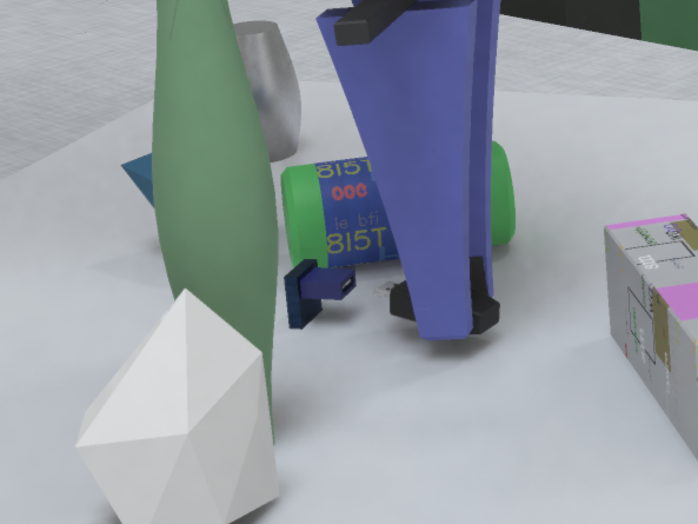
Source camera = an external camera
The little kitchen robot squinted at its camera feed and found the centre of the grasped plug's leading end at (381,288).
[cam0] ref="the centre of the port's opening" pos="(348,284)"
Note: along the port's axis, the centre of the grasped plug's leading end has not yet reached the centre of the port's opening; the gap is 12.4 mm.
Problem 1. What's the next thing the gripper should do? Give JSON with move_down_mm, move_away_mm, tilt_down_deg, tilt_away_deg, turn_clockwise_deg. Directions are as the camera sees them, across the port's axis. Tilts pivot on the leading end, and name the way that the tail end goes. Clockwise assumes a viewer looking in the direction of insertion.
{"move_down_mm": -0.5, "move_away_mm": 5.2, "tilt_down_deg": -11, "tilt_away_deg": 8, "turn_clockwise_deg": -1}
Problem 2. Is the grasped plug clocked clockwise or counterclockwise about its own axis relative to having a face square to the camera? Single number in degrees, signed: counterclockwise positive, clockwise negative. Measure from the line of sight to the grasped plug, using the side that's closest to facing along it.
+27.3
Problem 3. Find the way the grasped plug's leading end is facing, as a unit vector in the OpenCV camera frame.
[-0.88, -0.19, 0.43]
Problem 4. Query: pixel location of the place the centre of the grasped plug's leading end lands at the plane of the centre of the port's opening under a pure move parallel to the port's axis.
(340,286)
